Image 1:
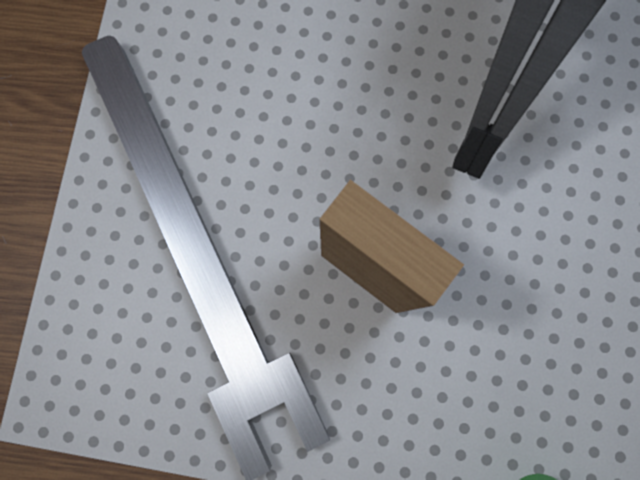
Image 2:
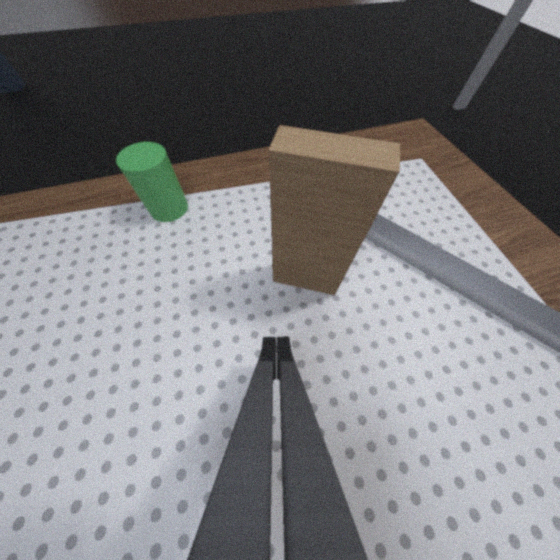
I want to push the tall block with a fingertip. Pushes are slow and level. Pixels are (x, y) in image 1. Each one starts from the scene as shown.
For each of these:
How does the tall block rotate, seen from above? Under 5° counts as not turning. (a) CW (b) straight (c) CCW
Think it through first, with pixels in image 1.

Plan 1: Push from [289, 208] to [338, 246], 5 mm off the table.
Center of mass: [377, 259]
The line of the push goes through the center of mass.
That leaves almost no lever to turn it.
Answer: b

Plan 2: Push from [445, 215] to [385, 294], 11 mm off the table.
Center of mass: [377, 259]
Looking along the push, its line passes 16 mm left of the center of mass.
Pushing on the left turns it clockwise.
Answer: a
